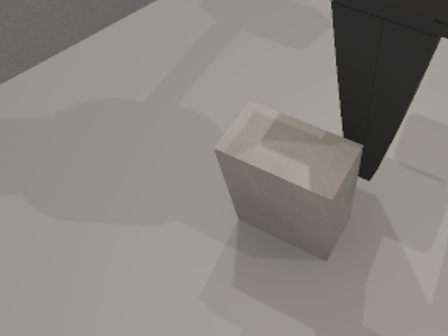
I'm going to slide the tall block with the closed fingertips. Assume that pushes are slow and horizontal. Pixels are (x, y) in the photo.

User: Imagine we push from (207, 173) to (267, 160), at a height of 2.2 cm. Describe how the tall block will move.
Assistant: It slides, and turns clockwise by about 20° (seen from above).

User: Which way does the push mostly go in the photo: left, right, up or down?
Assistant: right
